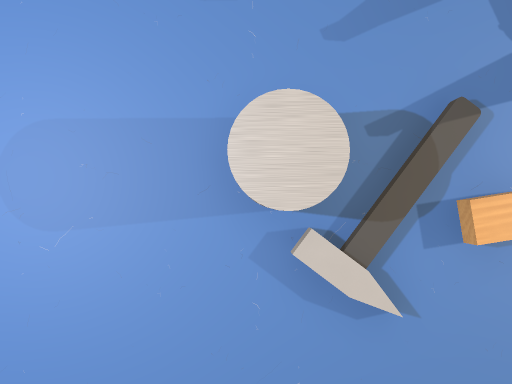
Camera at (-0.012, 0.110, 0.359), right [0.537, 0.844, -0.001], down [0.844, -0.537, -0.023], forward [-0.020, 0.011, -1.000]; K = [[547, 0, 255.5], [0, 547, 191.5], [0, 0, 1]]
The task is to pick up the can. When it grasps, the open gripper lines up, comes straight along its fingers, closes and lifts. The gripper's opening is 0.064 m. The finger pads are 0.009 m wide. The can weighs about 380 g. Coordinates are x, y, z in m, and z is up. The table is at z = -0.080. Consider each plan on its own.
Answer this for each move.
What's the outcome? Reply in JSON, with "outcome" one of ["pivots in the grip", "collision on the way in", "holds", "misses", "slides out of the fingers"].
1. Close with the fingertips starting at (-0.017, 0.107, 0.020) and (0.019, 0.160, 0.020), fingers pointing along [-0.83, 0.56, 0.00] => {"outcome": "slides out of the fingers"}
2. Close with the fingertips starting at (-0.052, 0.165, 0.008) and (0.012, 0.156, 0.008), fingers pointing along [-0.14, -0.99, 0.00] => {"outcome": "collision on the way in"}
